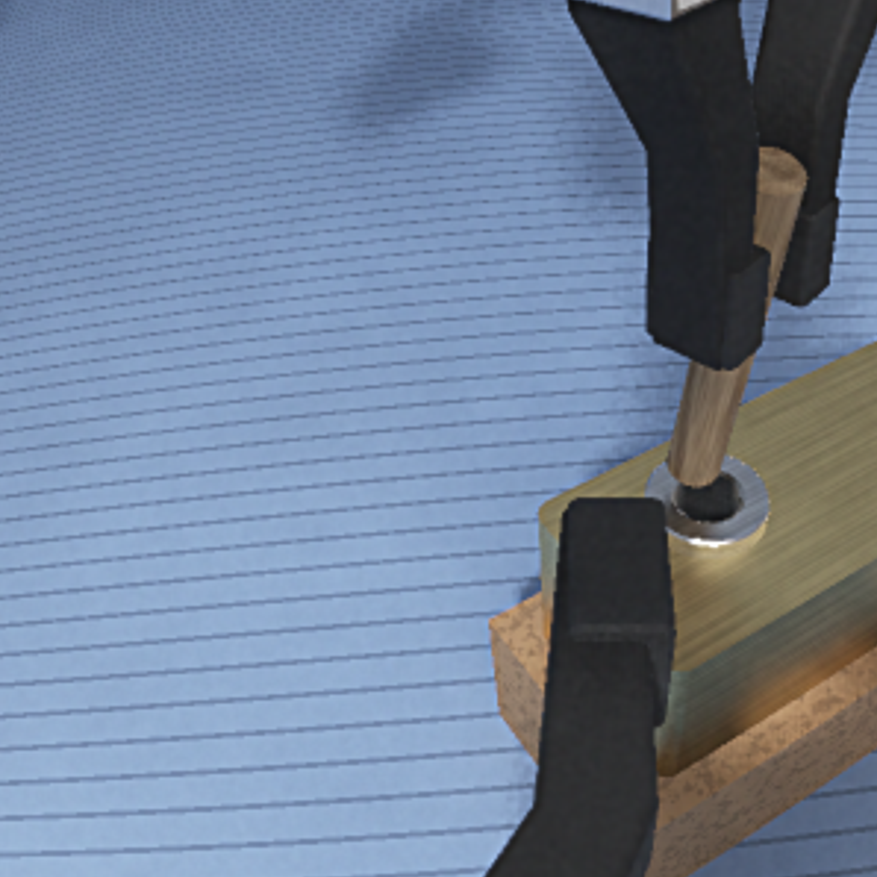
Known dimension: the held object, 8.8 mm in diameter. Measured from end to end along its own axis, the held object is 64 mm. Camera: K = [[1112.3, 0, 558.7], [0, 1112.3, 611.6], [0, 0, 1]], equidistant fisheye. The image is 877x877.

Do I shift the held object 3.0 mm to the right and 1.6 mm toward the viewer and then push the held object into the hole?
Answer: No. Swing the held object's back end 5° to the left and 8° away from the viewer, pivoting on its bottom. Then make that move, and guide it straight in.
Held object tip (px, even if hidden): (692, 467)
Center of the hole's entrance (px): (708, 494)
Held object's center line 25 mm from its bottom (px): (719, 369)
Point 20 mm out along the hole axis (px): (719, 406)
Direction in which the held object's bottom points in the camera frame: [-0.06, 0.46, 0.89]
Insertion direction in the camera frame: [0.02, 0.59, 0.81]
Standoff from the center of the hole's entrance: 4.3 mm
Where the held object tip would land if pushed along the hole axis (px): (690, 485)
